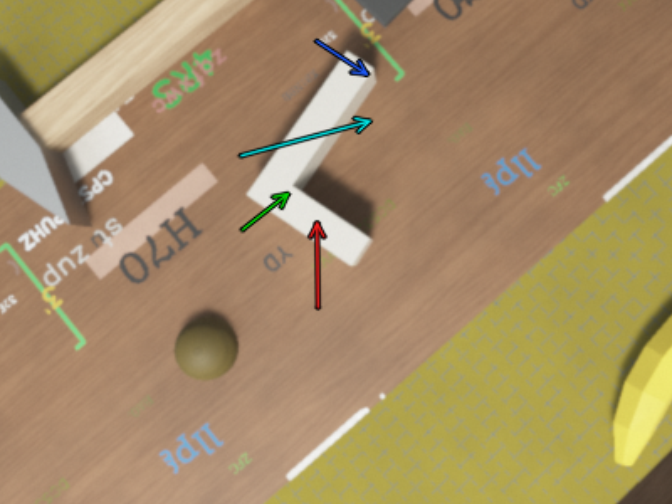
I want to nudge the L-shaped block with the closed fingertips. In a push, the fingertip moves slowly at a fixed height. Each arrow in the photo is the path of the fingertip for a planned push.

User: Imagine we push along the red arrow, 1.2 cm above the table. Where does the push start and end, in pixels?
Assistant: From (318, 307) to (317, 223)

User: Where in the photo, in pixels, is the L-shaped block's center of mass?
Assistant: (318, 167)

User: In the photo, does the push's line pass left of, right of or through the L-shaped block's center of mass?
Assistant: Through it

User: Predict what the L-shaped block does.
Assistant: It slides along with almost no turn.
